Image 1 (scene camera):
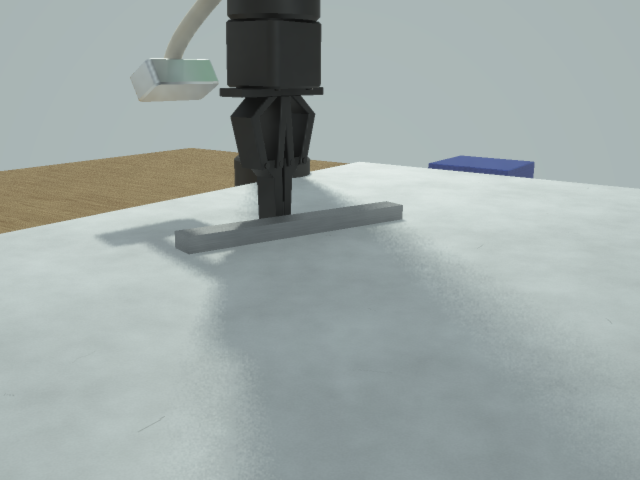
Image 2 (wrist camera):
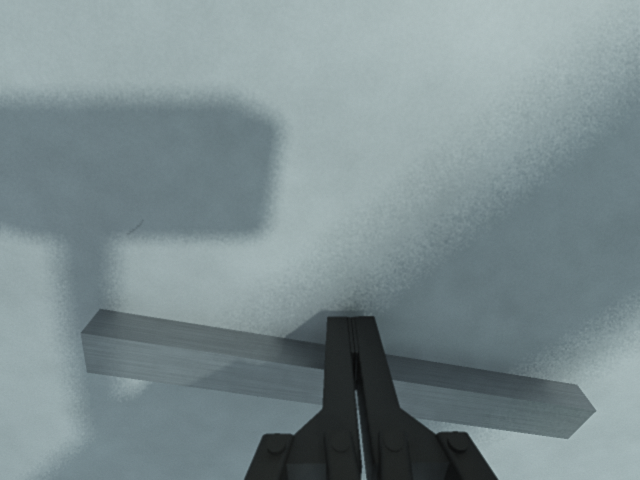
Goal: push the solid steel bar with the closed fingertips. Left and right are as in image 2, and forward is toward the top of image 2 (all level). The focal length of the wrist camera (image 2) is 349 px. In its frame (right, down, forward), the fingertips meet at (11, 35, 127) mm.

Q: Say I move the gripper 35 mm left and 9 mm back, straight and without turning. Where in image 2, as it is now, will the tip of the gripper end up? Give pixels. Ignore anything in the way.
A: (257, 353)

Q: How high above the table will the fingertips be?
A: 6 mm

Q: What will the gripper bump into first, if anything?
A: The solid steel bar
